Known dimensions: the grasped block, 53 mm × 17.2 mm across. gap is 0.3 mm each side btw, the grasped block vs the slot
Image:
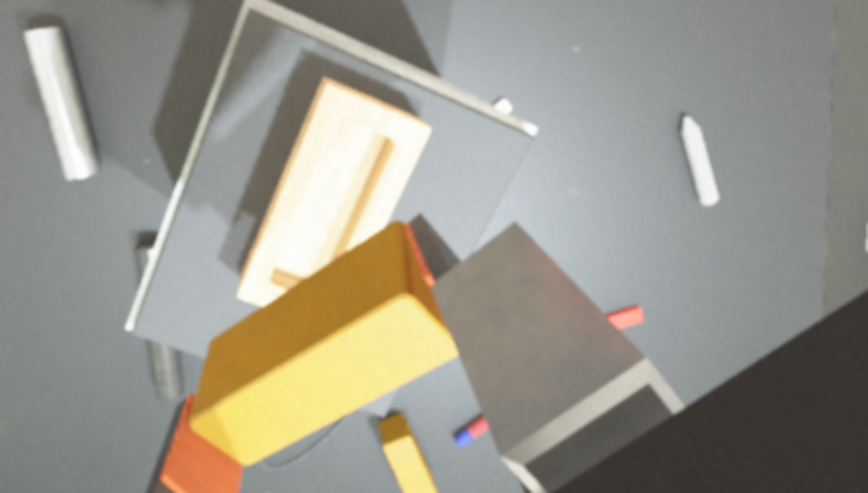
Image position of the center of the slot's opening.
(330, 216)
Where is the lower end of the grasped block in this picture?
(321, 307)
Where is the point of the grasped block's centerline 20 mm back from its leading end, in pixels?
(317, 379)
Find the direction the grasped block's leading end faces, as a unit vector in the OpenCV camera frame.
[0.03, -0.57, 0.82]
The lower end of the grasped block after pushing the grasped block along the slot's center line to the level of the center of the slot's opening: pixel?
(312, 227)
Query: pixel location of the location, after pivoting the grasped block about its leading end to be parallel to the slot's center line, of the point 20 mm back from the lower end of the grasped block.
(327, 357)
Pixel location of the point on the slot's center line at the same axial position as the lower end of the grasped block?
(346, 292)
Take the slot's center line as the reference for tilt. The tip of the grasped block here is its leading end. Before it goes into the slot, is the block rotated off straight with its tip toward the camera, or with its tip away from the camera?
It's rotated with its tip toward the camera.
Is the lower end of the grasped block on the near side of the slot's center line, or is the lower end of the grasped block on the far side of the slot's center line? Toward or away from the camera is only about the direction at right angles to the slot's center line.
far side
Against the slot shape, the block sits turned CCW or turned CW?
CW
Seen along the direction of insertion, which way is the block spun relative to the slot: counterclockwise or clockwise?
It's spun clockwise.
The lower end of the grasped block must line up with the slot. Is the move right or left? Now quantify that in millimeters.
right, 5.6 mm
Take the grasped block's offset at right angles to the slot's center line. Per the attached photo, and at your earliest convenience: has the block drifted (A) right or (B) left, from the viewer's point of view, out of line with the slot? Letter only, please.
B
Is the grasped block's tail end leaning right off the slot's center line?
no
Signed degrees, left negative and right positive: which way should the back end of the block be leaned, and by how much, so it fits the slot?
+7.6°
